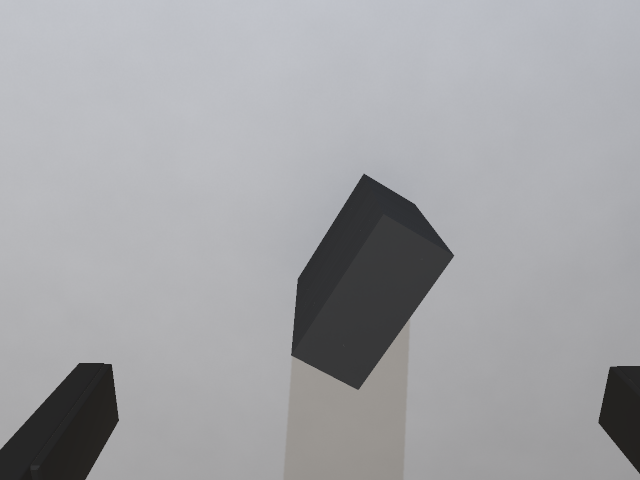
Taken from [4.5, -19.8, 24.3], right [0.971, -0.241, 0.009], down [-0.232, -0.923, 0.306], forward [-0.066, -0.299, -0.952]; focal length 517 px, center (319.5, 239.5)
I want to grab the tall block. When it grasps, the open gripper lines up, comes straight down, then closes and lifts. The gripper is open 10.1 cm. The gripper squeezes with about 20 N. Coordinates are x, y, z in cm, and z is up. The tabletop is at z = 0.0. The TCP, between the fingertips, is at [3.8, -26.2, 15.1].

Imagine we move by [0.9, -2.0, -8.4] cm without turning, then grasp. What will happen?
It's held firmly, and lifts cleanly.
